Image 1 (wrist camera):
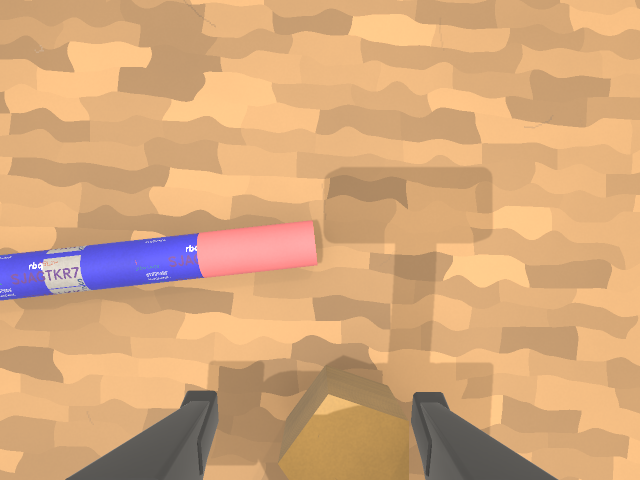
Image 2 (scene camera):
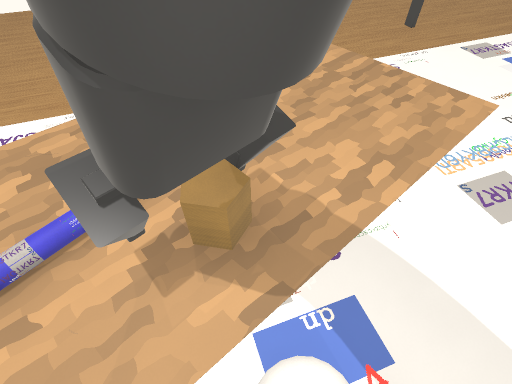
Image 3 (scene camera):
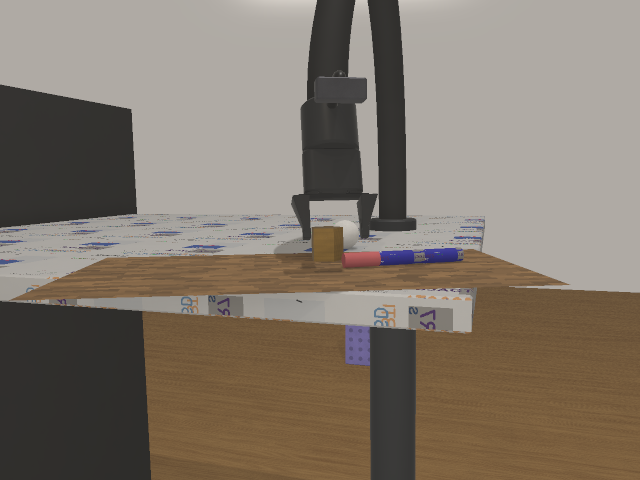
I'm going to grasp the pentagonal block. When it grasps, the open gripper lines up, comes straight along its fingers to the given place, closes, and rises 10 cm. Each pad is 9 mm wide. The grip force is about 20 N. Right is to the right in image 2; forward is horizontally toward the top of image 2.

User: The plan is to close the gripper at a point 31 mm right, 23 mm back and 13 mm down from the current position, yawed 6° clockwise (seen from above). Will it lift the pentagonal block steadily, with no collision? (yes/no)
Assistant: no
